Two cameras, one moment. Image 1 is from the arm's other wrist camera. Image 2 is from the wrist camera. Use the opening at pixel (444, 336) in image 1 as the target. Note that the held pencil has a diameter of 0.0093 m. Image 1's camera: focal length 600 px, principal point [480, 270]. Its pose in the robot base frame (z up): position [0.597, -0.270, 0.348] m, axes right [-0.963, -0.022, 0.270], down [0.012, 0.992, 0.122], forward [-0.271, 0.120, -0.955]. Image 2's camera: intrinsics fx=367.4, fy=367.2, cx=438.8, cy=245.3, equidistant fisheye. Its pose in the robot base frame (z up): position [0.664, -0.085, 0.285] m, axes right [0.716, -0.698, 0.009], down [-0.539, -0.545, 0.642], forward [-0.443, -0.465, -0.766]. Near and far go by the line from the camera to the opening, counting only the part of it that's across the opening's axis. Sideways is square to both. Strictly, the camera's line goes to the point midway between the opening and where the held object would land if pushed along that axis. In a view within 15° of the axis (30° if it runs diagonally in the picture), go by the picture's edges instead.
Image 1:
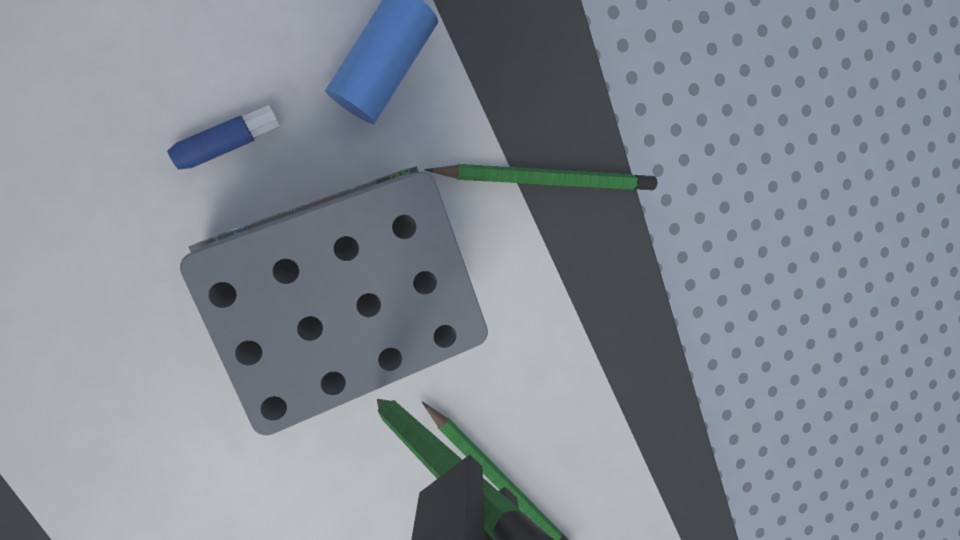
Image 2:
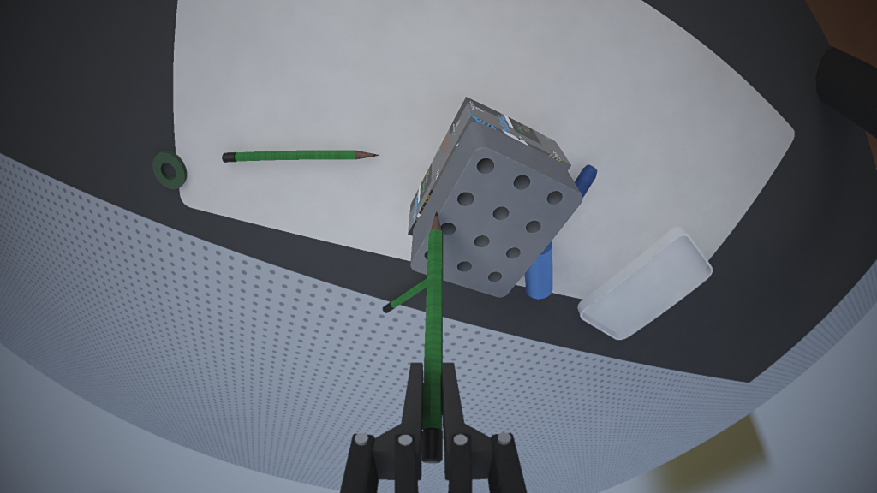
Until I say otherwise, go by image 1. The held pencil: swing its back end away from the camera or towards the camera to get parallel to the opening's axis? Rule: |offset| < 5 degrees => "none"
none
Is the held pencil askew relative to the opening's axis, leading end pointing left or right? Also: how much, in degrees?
left, 9 degrees
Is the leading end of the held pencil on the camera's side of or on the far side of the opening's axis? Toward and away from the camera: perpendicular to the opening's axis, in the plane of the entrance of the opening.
far side
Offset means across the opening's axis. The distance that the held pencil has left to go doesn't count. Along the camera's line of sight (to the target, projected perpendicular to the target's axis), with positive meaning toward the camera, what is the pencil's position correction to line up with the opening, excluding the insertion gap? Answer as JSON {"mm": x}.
{"mm": 8}
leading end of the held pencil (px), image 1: [377, 399]
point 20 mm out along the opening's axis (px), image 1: [455, 347]
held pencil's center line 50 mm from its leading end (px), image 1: [409, 430]
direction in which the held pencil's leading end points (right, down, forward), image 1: [-0.39, -0.02, 0.92]
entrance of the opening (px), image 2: [431, 255]
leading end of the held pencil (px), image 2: [436, 212]
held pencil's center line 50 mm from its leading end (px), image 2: [435, 275]
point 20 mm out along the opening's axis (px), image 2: [431, 275]
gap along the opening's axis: 4 mm
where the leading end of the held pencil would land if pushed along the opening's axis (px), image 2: [436, 209]
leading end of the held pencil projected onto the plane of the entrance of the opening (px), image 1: [376, 397]
